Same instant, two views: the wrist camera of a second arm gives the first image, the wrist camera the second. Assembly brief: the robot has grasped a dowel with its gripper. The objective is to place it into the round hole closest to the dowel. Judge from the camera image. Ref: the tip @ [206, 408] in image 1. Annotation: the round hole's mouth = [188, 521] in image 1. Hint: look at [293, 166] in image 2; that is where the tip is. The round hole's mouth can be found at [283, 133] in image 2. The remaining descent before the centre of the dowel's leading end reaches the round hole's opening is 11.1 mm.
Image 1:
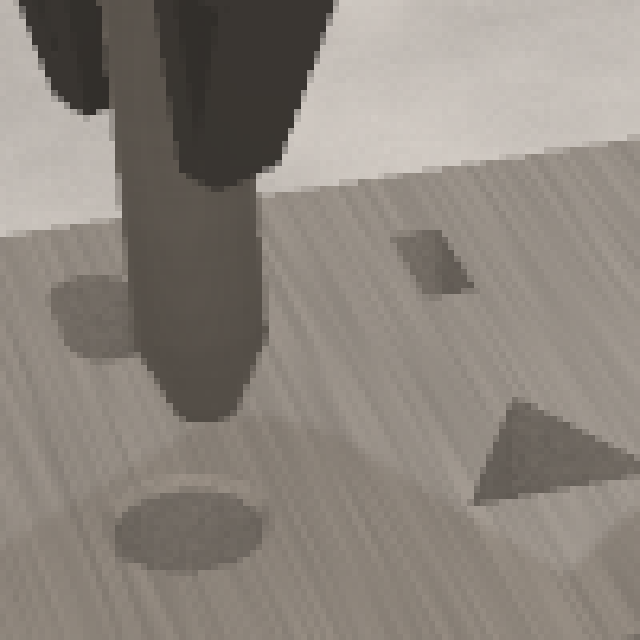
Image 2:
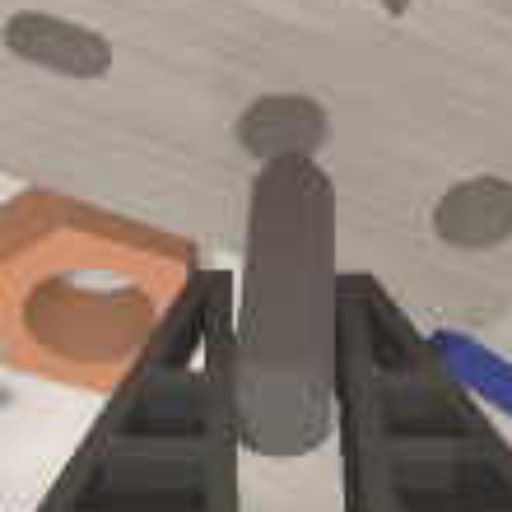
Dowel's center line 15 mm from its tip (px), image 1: [193, 249]
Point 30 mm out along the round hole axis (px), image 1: [167, 223]
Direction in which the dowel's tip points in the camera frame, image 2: [0.12, -0.62, 0.77]
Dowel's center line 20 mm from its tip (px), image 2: [289, 254]
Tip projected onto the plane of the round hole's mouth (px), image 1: [213, 514]
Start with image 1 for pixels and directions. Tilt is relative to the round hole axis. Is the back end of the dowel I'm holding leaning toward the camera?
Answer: No.
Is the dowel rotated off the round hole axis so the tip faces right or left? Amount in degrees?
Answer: Right, 1 deg
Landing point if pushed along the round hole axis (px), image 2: [288, 121]
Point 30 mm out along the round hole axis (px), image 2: [296, 267]
